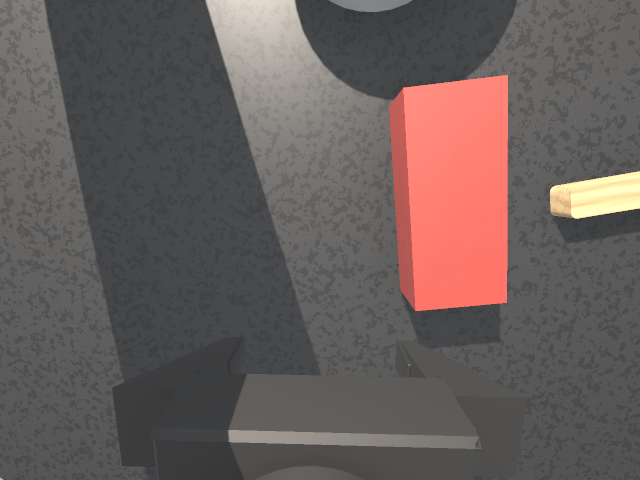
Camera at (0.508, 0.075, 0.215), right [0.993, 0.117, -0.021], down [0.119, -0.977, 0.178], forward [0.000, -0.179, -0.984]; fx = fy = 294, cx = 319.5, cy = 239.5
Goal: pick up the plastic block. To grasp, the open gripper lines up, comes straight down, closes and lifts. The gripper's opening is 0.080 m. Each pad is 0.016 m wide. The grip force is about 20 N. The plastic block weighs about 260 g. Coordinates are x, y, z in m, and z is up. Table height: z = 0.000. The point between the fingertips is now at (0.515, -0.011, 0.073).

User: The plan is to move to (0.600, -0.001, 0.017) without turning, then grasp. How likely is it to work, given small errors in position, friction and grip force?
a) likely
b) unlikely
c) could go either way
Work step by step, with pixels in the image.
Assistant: Open fingertips: (384, 308) and (498, 310)
Their height above the table: 0.017 m
Way in: clear.
The fingers overlap it by 0.021 m from their tips.
They only catch its edge, so the first finger pushes it aside.
Answer: b

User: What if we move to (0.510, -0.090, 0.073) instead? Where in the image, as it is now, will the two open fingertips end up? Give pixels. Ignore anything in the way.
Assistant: (226, 472) and (364, 476)

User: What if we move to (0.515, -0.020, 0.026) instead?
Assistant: (261, 325) and (377, 328)

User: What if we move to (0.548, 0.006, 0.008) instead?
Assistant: (313, 286) and (422, 287)

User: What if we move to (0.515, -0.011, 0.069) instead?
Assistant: (246, 346) and (393, 349)
